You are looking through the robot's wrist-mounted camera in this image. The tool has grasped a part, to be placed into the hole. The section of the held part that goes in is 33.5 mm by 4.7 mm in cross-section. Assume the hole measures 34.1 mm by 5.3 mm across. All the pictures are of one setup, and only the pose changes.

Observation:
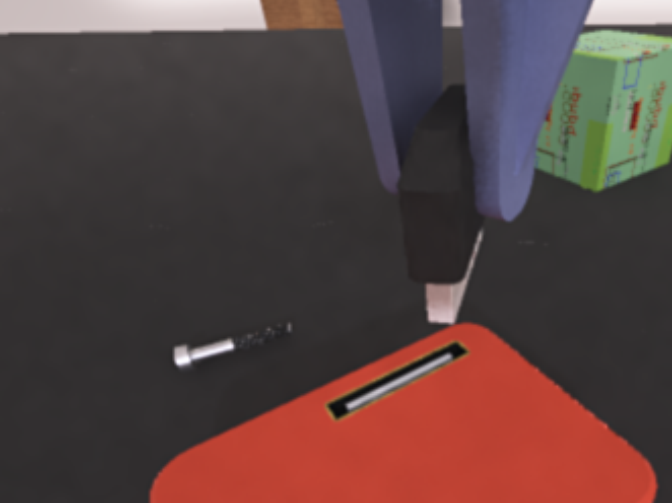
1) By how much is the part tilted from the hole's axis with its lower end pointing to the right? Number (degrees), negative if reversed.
0
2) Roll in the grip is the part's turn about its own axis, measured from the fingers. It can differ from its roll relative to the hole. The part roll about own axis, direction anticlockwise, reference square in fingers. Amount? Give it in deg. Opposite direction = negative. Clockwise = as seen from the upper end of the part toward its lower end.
19
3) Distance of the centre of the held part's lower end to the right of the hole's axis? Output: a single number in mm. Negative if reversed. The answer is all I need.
14.5
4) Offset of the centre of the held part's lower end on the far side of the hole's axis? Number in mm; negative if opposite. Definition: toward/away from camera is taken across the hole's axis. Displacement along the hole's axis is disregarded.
6.1

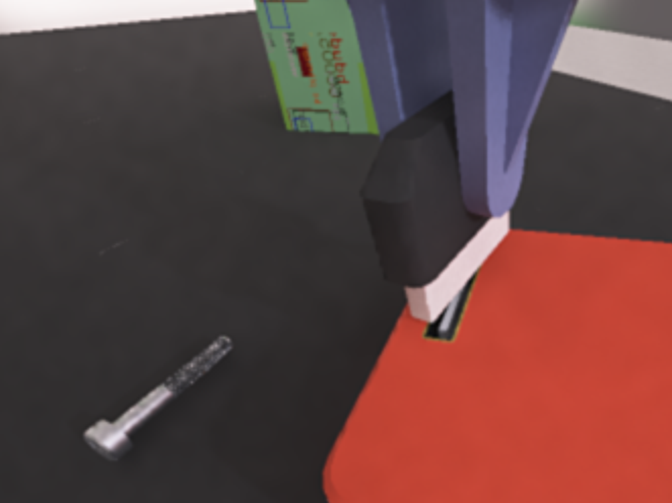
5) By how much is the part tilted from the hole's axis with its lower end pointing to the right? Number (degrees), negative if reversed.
5
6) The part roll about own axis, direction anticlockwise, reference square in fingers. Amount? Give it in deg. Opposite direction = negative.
0
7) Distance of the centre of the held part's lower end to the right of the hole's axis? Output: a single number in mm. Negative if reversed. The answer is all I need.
1.4
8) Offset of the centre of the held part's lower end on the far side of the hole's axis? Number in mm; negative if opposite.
2.0

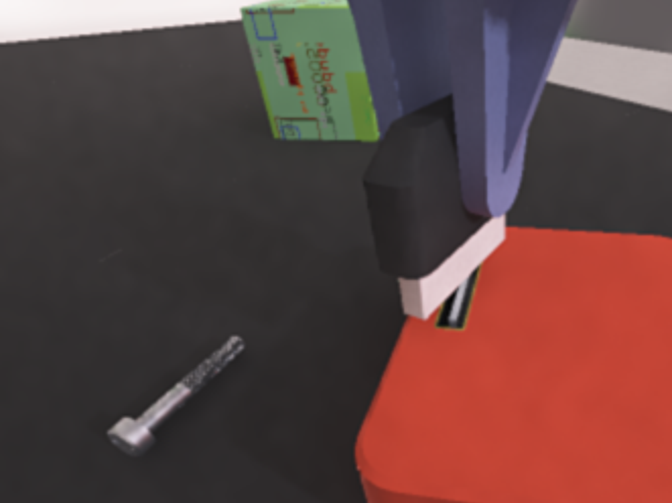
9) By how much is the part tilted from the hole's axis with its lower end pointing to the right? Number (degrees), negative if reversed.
1
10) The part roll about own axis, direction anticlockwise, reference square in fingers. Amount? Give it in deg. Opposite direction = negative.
0
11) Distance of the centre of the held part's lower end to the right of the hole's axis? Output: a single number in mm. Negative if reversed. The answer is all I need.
-0.8
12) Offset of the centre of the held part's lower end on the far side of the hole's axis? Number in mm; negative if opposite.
-4.9
